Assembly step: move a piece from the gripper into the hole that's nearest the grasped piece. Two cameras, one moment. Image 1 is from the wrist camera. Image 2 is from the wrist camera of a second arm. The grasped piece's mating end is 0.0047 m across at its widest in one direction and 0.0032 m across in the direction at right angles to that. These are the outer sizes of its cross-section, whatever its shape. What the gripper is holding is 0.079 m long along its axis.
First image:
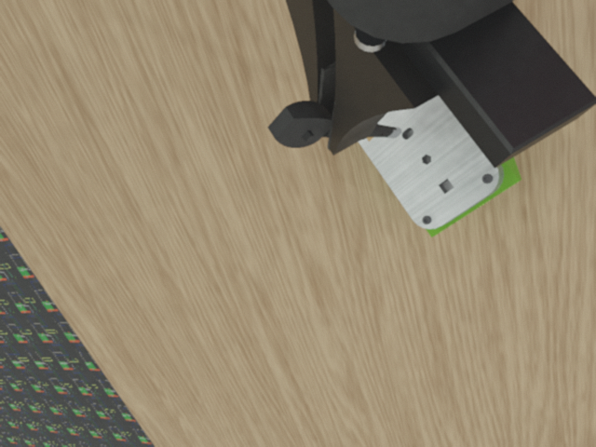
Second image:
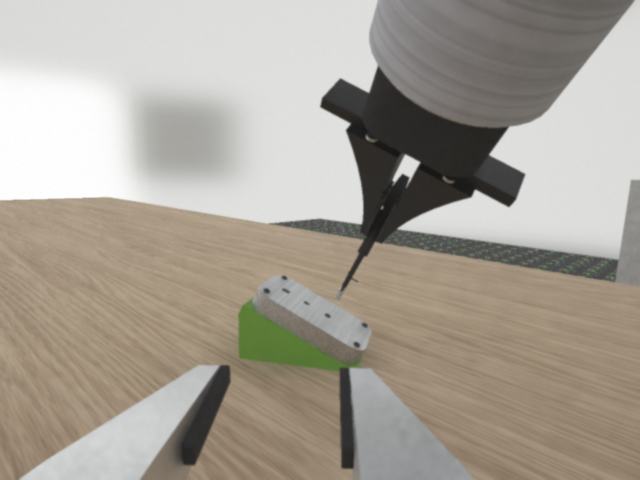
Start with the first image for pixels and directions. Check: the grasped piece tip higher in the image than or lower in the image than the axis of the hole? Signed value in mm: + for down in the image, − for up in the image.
0
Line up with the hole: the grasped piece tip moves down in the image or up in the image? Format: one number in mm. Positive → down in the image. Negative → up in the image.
0
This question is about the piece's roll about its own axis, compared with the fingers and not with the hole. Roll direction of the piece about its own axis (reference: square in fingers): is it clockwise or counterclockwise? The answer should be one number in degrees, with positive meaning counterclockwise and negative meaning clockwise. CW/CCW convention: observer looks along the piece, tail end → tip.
0.0
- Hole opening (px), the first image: (407, 133)
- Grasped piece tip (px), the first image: (396, 132)
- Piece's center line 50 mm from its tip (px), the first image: (335, 127)
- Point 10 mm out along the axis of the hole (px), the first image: (398, 132)
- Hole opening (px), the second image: (327, 315)
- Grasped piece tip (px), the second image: (337, 298)
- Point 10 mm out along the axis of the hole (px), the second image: (335, 301)
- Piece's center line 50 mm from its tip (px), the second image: (379, 223)
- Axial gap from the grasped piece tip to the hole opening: 12 mm
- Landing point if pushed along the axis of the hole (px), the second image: (327, 315)
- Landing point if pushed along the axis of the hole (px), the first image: (407, 133)
